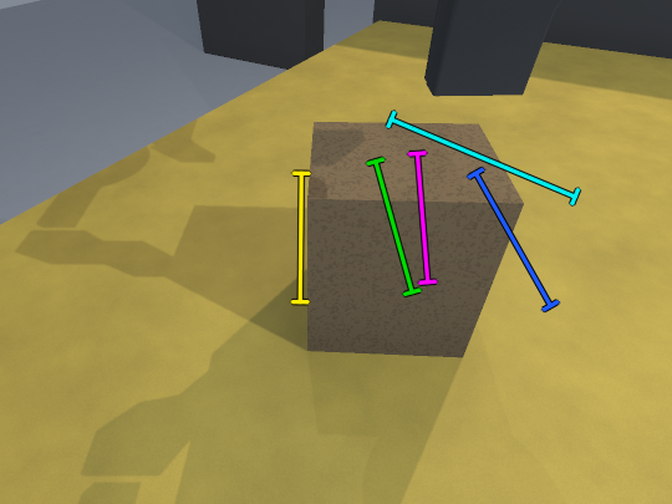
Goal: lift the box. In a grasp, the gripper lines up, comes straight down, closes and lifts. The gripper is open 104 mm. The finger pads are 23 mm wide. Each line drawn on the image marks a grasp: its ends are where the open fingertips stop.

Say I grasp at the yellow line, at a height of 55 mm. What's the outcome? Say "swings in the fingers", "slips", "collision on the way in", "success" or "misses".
success
